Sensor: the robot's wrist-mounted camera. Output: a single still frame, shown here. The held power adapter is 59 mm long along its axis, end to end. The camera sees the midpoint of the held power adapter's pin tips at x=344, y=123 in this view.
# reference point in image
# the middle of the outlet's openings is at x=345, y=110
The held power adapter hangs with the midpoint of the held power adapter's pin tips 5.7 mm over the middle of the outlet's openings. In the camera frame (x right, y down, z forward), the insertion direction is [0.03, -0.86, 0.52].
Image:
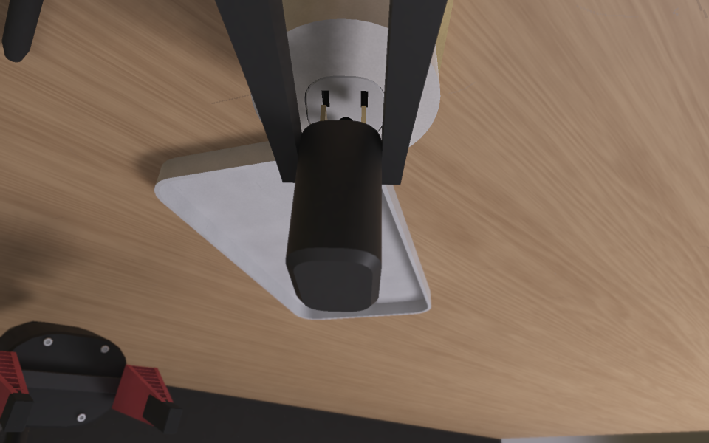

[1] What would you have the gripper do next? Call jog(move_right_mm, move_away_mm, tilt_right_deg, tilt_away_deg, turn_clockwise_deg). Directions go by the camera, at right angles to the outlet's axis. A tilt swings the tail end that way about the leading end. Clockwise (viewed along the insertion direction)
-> jog(0.0, 0.0, 0, 0, 0)
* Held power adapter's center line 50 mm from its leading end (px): x=336, y=258
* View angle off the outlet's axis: 45 degrees
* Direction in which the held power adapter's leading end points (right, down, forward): [0.03, -0.86, 0.52]
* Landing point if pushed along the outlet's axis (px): x=345, y=110
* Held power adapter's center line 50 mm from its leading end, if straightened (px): x=336, y=258
